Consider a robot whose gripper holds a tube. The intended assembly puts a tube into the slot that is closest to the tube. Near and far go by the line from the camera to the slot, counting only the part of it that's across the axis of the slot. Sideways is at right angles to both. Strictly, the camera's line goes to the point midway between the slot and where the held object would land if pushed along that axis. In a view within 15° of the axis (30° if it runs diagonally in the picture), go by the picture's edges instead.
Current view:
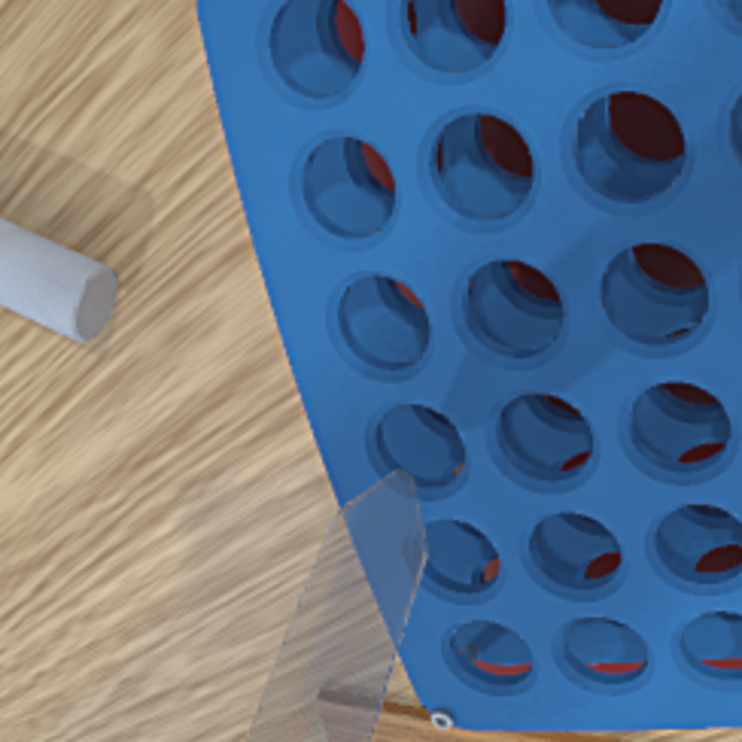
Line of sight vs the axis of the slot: 38°
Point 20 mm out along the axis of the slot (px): (382, 503)
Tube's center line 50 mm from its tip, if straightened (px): (305, 632)
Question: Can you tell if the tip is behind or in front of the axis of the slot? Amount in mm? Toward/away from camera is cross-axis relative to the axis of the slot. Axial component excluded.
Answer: Behind, 0.7 mm
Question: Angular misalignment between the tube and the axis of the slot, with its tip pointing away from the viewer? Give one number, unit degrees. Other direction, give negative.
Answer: -5
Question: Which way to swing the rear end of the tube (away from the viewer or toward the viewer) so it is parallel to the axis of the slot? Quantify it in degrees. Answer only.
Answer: Toward, 5°
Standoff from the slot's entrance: 9.3 mm
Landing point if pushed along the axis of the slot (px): (417, 455)
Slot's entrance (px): (416, 451)
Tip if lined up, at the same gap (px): (401, 474)
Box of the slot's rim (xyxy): [372, 408, 462, 493]
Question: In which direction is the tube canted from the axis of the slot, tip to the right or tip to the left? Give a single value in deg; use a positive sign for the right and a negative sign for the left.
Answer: -9
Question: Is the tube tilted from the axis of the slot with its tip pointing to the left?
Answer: Yes
